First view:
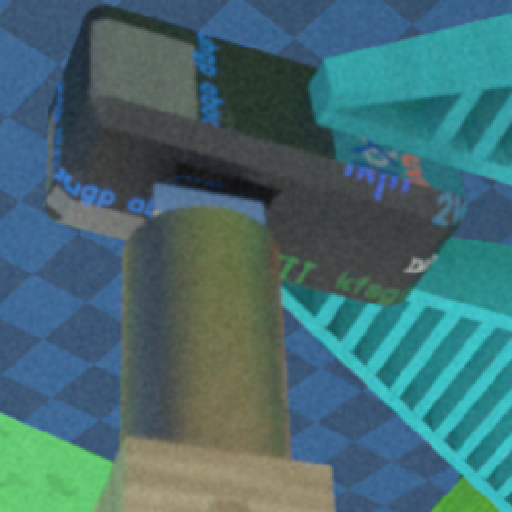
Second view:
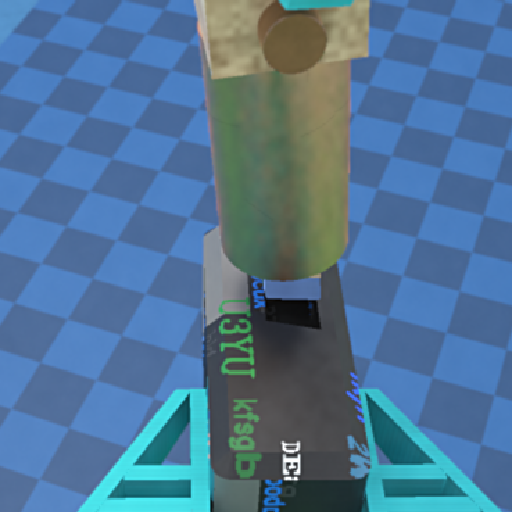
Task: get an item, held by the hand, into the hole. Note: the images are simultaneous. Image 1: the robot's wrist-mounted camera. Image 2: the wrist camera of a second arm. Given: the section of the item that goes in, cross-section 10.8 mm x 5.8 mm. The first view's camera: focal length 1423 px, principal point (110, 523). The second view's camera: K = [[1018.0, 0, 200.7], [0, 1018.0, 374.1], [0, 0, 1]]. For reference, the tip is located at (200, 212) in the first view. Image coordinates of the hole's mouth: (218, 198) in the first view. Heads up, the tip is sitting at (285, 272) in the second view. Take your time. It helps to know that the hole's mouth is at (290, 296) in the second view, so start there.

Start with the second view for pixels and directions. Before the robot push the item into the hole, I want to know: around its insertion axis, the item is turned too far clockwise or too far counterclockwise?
Too far counterclockwise
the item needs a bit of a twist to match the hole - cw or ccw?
cw
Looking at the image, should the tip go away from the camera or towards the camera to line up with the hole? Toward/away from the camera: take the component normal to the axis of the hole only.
Towards
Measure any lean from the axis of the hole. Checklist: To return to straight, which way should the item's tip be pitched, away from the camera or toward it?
The tip should be pitched 2.3° toward the camera.
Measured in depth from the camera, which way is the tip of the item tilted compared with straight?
Away from the camera
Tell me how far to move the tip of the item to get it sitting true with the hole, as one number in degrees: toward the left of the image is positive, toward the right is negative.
6.2°
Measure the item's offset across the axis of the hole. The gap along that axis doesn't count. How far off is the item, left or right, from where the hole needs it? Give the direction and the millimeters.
0.8 mm left
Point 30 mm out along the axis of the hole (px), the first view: (233, 438)
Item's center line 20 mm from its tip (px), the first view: (203, 383)
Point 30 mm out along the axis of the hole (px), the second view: (315, 56)
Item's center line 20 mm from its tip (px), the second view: (278, 123)
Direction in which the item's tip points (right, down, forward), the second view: [0.10, 0.67, 0.74]
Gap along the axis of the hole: 2.1 mm
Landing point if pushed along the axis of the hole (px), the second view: (284, 286)
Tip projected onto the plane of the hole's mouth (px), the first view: (199, 198)
